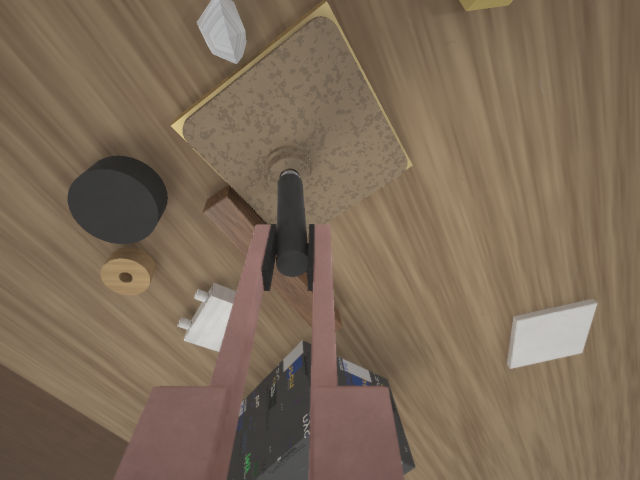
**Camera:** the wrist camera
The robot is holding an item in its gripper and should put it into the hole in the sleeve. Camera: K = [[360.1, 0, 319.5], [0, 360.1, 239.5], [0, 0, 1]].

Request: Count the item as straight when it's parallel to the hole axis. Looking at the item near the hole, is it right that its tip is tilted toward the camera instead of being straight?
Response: No

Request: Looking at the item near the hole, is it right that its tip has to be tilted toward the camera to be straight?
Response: Yes

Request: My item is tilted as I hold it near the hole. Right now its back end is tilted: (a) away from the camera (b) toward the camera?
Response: b

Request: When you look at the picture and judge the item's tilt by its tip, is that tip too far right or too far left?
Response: The tip is too far right.
